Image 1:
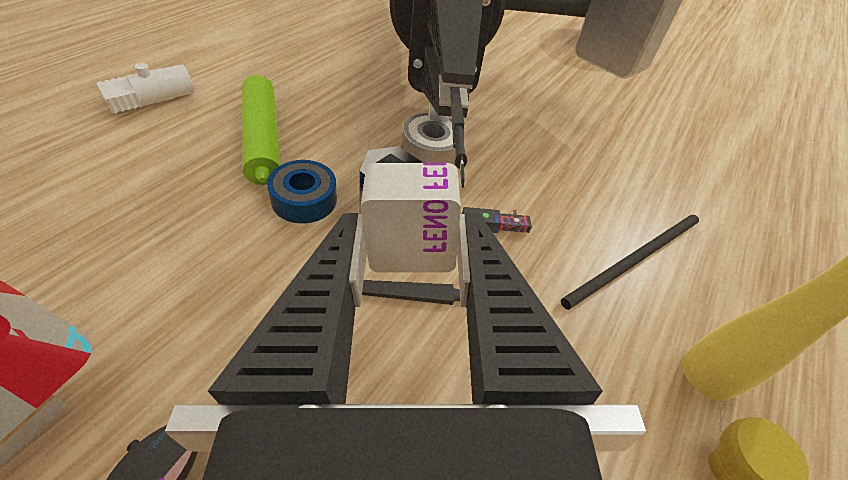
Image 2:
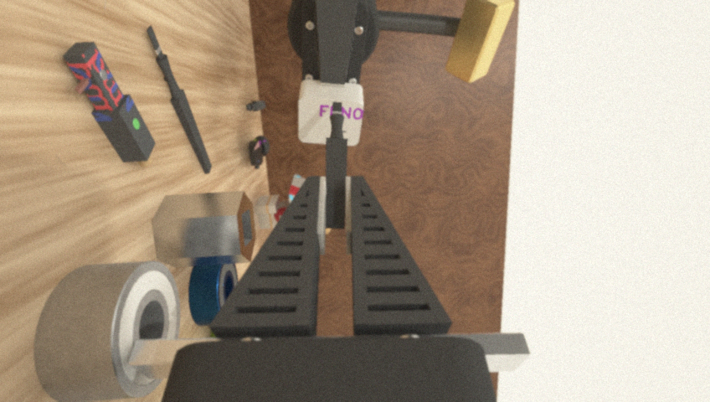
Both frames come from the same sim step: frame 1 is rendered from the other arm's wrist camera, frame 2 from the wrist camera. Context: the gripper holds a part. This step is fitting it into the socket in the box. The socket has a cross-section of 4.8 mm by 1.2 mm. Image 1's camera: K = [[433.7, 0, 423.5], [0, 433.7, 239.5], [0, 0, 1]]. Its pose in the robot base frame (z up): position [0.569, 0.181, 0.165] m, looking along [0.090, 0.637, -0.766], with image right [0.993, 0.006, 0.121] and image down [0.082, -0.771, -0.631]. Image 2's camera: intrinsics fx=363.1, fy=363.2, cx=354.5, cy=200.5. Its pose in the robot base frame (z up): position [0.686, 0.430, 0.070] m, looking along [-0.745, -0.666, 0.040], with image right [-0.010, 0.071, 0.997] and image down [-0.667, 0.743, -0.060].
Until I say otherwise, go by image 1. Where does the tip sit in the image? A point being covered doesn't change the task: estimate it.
(463, 183)

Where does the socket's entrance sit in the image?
(397, 187)

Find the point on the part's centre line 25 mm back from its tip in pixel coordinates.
(458, 138)

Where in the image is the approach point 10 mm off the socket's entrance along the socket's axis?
(398, 167)

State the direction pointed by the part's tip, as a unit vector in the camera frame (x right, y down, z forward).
[0.00, 0.74, -0.67]

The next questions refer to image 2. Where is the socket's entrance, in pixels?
(341, 131)

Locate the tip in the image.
(337, 102)

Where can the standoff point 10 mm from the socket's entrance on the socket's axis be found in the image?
(341, 143)

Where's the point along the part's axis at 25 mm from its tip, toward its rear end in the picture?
(336, 136)

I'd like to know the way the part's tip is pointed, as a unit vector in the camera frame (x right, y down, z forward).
[-0.02, -0.74, 0.67]

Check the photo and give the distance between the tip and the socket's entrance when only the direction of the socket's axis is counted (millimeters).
6.3

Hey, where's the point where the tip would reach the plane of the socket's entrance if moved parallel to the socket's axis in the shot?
(337, 95)

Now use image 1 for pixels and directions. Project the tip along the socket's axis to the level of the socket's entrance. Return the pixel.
(464, 196)

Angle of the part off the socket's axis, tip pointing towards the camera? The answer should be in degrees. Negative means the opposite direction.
0.0

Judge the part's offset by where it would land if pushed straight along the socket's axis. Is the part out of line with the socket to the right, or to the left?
right

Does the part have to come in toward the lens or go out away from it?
in

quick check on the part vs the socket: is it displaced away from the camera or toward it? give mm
away from the camera, 4.2 mm

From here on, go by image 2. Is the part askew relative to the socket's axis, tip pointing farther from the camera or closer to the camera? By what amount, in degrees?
0.0 degrees
